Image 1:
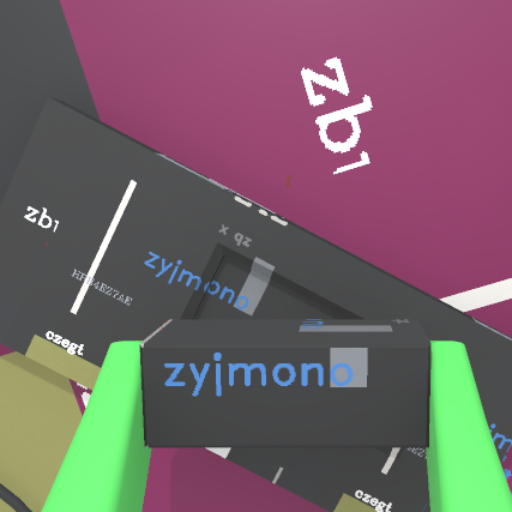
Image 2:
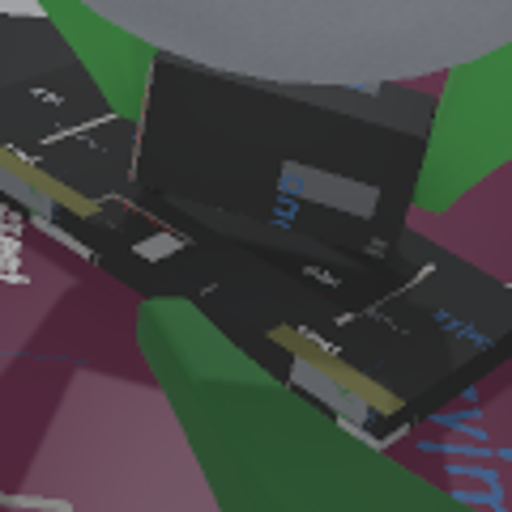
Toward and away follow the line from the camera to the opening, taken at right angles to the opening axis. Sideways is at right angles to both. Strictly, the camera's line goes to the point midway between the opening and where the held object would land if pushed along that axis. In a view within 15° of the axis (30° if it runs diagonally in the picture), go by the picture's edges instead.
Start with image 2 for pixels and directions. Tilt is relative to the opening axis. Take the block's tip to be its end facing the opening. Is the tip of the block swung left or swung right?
It's swung left.
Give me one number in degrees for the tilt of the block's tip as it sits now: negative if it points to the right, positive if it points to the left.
+2°
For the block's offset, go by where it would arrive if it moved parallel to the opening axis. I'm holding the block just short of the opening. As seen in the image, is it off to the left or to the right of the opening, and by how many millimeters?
To the left, 2.7 mm
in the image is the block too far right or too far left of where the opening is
too far left
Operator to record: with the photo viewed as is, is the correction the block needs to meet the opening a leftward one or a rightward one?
Rightward
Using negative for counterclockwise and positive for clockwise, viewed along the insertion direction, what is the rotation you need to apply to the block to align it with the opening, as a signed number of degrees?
+28°
